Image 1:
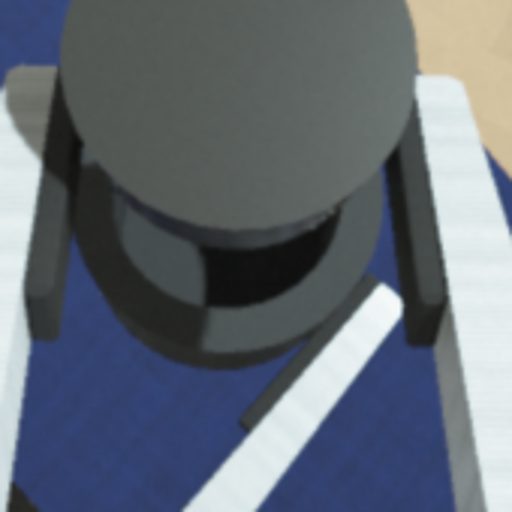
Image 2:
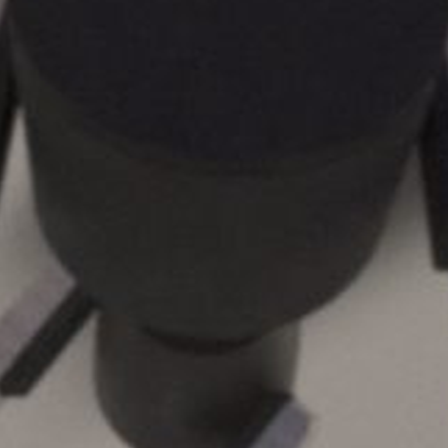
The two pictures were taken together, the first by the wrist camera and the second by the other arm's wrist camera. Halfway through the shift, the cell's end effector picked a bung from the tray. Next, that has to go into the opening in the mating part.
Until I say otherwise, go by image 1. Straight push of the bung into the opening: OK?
Yes. It's lined up and straight, so slide it straight in.
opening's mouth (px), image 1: (226, 191)
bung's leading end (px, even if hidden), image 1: (230, 138)
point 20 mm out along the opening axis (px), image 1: (231, 145)
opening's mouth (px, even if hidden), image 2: (212, 170)
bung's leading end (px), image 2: (204, 277)
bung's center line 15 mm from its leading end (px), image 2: (197, 336)
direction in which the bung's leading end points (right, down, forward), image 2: [0.06, -0.63, -0.77]
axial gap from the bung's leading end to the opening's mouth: 22 mm
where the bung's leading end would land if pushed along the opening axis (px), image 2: (215, 169)
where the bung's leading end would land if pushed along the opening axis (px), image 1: (225, 189)
